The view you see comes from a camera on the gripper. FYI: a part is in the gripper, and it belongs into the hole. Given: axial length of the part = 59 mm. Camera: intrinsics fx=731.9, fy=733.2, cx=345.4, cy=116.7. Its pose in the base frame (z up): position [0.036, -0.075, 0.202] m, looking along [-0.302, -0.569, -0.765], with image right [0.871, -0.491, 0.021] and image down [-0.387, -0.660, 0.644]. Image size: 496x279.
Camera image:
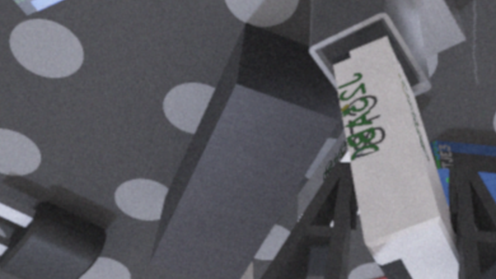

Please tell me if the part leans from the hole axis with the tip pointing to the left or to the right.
Left
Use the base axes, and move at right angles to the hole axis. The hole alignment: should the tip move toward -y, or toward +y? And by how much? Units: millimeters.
0.6 mm +y
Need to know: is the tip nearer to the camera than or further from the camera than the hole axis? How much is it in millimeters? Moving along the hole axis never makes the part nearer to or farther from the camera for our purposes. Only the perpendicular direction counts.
0.6 mm further
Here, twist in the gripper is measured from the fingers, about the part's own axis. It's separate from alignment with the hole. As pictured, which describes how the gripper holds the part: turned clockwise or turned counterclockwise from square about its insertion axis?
It's held turned counterclockwise from square.
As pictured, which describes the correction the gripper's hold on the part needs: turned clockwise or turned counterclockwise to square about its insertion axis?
It needs to be turned clockwise.
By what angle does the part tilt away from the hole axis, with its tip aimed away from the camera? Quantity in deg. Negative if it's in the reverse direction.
1
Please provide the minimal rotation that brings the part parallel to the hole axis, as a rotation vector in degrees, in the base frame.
[-2, -5, 0]
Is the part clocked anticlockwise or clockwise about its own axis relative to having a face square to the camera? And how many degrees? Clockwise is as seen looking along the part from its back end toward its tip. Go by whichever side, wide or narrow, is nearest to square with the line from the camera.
10° anticlockwise
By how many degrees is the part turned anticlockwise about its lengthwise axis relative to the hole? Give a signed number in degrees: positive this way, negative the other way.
-7
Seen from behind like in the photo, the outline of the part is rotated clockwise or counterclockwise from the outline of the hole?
clockwise
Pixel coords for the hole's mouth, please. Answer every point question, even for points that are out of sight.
[371, 69]
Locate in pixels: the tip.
[373, 75]
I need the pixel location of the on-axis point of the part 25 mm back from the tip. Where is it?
[390, 142]
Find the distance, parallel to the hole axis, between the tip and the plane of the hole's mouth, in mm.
1.8 mm
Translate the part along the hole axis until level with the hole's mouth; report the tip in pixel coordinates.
[373, 70]
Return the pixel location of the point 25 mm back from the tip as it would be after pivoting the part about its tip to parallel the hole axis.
[379, 144]
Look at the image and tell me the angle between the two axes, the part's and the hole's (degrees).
6
